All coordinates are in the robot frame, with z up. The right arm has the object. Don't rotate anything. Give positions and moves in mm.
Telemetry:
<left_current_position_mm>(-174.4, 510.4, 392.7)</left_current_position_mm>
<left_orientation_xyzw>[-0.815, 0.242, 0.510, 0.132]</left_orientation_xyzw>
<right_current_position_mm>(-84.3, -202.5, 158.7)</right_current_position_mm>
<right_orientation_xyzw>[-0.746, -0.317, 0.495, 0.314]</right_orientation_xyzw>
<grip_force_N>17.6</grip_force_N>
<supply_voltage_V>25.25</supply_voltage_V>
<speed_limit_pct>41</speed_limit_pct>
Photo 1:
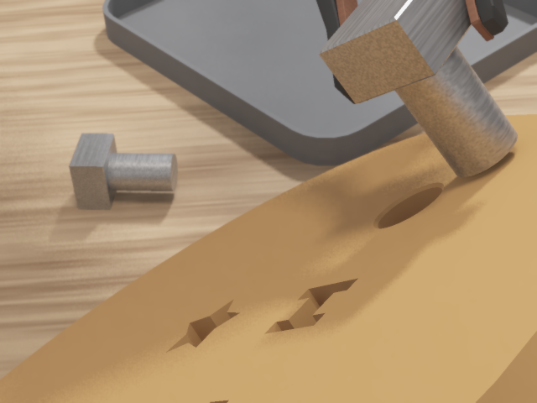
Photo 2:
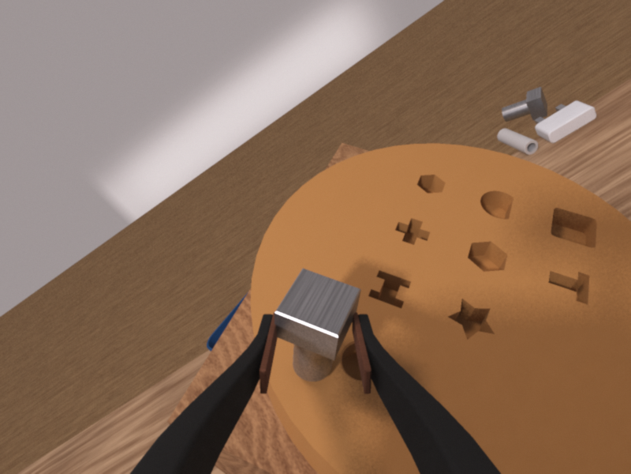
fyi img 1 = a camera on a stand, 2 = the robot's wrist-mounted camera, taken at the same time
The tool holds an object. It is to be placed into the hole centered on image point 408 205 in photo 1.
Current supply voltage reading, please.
25.25 V
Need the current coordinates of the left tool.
(-174.4, 510.4, 392.7)
